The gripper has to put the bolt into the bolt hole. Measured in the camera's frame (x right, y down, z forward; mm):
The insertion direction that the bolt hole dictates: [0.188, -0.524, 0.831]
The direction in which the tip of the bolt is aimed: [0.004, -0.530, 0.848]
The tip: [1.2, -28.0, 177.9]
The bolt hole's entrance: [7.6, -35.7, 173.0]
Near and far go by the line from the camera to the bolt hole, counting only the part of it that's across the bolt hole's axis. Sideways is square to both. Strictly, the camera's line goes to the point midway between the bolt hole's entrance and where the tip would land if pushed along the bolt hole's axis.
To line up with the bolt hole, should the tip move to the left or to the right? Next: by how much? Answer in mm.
Right, 2.5 mm

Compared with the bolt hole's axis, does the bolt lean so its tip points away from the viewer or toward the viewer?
Away

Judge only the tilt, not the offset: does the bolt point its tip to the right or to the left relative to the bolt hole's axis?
Left

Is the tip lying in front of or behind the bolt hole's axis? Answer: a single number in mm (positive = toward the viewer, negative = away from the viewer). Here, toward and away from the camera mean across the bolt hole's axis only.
-10.8
